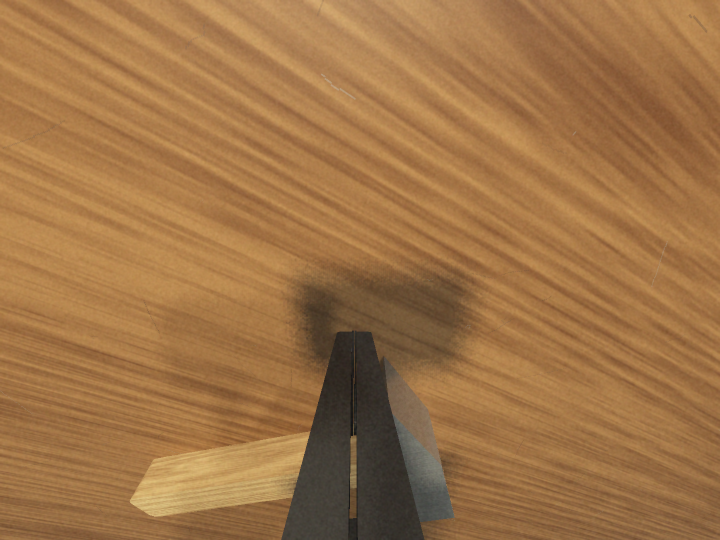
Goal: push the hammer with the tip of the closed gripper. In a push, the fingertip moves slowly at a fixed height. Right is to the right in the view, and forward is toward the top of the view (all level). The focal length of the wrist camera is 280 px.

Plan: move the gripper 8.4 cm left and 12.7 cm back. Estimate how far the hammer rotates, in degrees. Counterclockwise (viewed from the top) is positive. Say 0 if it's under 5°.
12
